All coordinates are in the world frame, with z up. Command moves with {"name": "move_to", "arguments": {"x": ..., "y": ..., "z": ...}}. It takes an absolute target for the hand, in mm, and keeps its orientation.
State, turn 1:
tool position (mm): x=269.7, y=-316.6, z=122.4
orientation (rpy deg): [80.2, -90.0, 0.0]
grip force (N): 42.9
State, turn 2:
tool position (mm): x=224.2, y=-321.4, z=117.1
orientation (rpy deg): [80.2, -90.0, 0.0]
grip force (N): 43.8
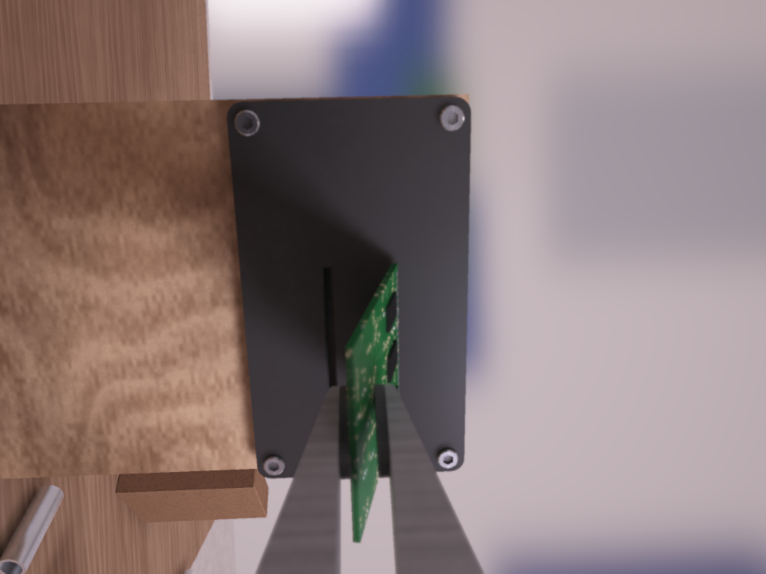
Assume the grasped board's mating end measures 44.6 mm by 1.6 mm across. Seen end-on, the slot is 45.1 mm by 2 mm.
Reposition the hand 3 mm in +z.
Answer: {"name": "move_to", "arguments": {"x": 224.2, "y": -321.4, "z": 120.1}}

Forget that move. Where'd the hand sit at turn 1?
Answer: x=269.7, y=-316.6, z=122.4

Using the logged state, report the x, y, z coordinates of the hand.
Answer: x=224.2, y=-321.4, z=117.1

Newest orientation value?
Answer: [80.2, -90.0, 0.0]
